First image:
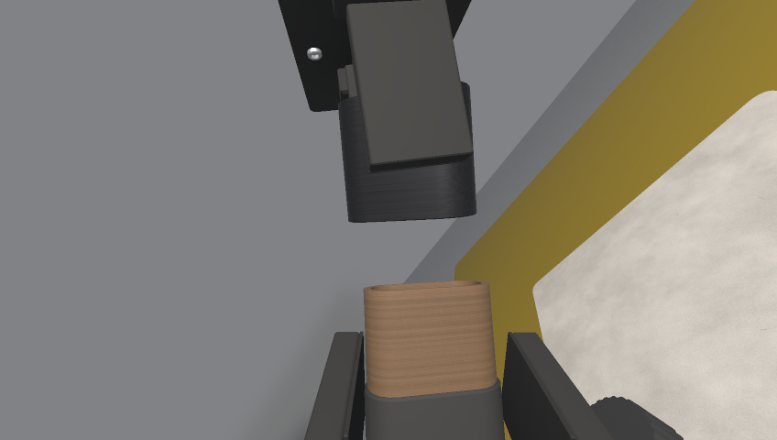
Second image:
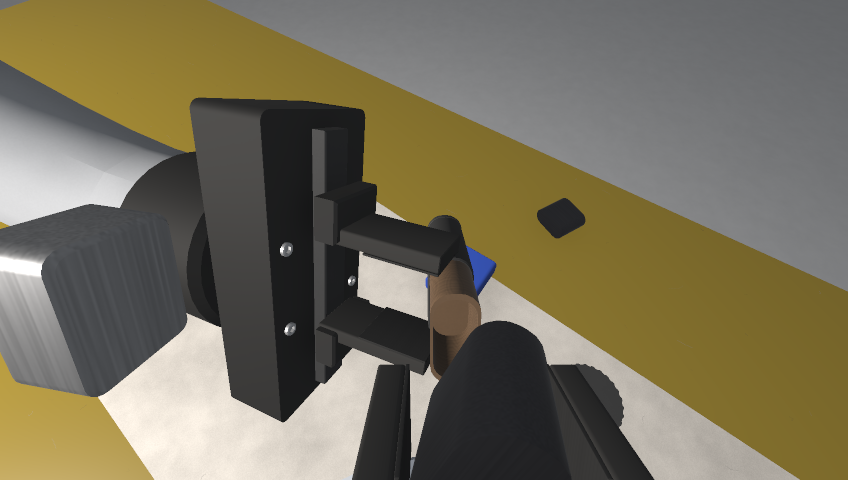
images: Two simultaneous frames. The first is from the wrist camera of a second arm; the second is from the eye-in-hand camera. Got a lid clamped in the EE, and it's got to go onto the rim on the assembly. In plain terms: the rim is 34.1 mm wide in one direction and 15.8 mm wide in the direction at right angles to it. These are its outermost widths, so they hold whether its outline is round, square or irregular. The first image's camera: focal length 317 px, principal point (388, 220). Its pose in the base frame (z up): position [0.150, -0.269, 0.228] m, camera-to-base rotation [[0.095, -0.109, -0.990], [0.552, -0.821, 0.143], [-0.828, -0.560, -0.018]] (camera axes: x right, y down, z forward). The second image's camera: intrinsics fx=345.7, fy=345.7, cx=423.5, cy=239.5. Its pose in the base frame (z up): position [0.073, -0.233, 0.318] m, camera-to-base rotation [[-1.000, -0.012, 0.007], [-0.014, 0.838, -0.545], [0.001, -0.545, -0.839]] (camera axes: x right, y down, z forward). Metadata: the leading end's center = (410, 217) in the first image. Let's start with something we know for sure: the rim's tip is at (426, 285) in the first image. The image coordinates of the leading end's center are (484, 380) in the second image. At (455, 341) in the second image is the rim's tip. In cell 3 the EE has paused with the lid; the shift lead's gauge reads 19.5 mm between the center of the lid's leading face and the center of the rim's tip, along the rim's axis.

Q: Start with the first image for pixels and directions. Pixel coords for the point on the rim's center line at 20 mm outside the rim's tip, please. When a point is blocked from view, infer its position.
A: (421, 212)
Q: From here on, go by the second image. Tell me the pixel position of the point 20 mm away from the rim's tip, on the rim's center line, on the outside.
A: (460, 388)
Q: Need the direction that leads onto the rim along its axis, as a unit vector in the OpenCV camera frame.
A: [0.01, -0.35, 0.94]
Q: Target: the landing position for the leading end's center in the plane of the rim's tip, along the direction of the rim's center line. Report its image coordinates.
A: (474, 335)
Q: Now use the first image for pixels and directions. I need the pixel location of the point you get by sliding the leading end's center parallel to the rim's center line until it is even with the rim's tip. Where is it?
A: (413, 283)
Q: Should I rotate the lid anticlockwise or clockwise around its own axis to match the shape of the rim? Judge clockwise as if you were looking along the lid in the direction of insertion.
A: anticlockwise
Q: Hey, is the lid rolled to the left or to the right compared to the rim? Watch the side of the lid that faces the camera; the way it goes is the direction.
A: left
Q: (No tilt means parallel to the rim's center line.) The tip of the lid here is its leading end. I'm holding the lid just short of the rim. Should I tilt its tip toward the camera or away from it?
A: Toward the camera.
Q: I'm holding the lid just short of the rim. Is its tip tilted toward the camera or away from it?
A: Away from the camera.
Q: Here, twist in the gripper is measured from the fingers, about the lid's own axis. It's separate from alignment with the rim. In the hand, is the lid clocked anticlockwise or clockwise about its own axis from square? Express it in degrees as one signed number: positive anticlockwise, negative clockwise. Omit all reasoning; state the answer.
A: -27
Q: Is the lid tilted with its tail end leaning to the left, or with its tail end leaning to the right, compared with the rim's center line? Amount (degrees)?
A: 1° left
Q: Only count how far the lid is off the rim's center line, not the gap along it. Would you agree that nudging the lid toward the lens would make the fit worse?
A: No
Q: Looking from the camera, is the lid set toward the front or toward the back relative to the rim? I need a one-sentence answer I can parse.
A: It is set toward the back.
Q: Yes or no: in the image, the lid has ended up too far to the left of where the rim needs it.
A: Yes
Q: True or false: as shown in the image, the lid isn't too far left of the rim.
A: False
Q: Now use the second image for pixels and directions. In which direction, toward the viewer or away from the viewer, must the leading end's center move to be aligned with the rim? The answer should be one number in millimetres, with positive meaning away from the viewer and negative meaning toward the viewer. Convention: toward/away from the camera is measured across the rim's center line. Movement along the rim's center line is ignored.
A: 1.1
